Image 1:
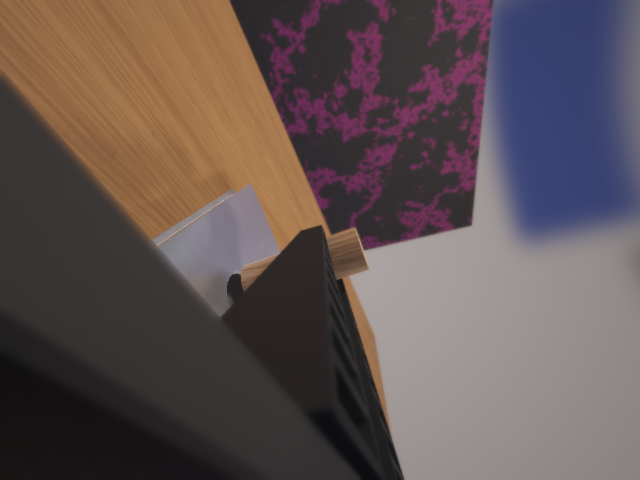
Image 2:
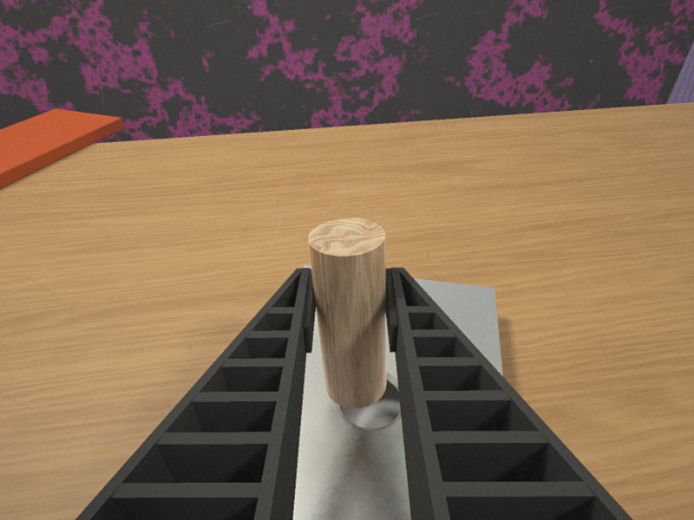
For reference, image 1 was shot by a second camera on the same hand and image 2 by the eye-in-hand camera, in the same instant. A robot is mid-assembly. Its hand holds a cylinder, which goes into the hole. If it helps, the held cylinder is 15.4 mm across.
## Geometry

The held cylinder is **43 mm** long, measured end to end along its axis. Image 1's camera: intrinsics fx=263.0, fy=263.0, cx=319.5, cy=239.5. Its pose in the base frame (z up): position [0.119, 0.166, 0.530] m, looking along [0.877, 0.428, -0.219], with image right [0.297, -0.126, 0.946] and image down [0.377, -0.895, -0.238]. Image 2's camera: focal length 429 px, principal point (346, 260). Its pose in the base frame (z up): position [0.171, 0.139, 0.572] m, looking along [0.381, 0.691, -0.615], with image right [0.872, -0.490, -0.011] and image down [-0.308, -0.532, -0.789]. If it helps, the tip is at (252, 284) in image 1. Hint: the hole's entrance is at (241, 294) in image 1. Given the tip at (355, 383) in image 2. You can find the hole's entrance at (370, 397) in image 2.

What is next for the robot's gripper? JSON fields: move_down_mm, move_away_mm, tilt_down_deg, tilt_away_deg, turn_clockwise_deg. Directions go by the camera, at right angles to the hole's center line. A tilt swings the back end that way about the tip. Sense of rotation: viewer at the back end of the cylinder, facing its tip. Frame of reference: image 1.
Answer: {"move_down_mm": 2.6, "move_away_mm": 2.9, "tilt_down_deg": 5, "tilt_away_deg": -2, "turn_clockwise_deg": 0}
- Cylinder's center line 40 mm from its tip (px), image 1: (354, 250)
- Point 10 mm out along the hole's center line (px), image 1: (264, 289)
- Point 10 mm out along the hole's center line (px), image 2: (371, 373)
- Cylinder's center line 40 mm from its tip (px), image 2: (347, 247)
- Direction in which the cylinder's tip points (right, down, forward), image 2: [0.05, 0.84, 0.54]
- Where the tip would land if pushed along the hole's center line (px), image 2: (355, 399)
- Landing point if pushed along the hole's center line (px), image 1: (236, 288)
